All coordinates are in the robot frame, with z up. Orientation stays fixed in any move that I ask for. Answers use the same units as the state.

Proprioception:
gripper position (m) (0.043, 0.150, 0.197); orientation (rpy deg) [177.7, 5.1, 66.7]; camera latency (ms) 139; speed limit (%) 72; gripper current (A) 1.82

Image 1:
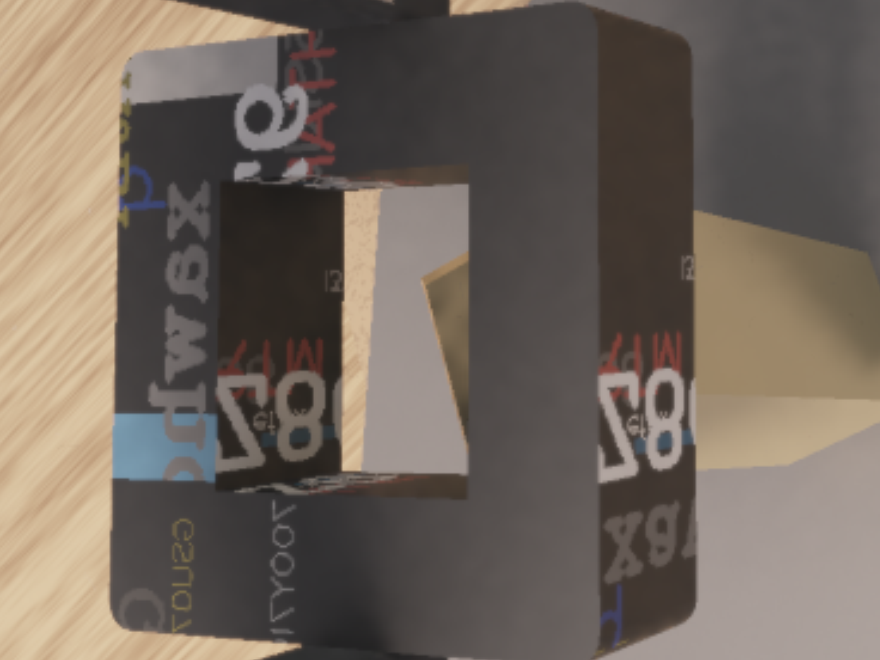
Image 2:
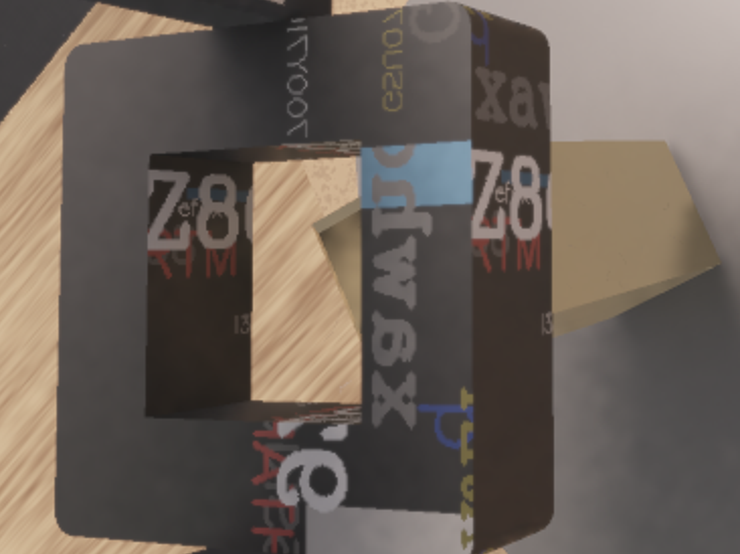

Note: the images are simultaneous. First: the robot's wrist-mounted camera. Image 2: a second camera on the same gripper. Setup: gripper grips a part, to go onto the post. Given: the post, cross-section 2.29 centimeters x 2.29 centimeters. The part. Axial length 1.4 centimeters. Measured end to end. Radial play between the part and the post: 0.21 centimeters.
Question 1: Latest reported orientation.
[177.7, 5.1, 66.7]
